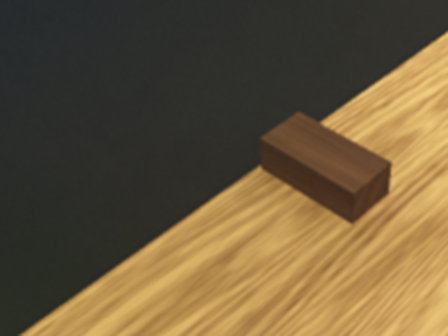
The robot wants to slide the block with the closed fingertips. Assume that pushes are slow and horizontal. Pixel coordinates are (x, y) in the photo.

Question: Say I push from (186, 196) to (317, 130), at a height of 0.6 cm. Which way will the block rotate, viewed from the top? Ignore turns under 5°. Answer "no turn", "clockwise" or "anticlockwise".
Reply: clockwise
